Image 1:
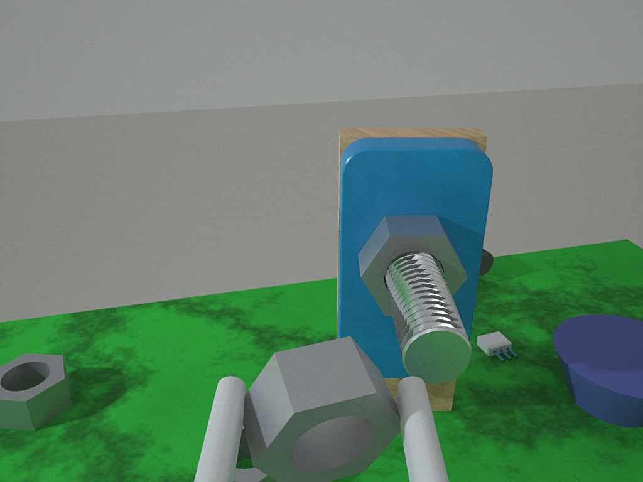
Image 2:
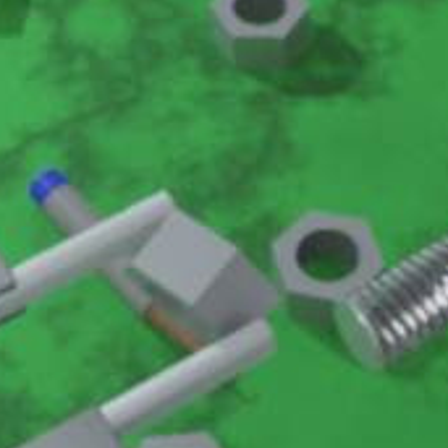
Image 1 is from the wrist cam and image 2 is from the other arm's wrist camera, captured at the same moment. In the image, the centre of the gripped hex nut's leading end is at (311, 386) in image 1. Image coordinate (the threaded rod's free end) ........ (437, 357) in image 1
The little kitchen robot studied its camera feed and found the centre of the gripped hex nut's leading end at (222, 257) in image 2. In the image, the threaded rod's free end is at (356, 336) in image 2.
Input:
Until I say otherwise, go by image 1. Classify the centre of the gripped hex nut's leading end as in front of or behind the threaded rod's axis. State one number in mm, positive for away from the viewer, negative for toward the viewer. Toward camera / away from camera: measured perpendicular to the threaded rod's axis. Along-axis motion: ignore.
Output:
-9

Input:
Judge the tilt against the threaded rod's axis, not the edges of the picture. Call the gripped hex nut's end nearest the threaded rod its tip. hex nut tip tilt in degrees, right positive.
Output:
-16

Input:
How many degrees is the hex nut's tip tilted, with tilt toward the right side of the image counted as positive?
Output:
-16°

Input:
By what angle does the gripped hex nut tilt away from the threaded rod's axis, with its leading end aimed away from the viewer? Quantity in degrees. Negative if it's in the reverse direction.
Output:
-15
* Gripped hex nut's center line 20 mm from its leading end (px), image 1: (332, 443)
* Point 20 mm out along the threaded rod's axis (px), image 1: (449, 399)
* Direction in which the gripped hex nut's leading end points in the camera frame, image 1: [-0.30, -0.60, 0.74]
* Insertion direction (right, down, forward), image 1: [0.00, -0.44, 0.90]
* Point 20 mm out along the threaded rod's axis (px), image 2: (296, 371)
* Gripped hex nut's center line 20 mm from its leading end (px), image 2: (179, 310)
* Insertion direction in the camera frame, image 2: [0.84, -0.47, 0.26]
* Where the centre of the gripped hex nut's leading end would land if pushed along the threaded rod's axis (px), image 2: (274, 229)
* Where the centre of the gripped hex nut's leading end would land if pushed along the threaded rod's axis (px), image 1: (312, 349)
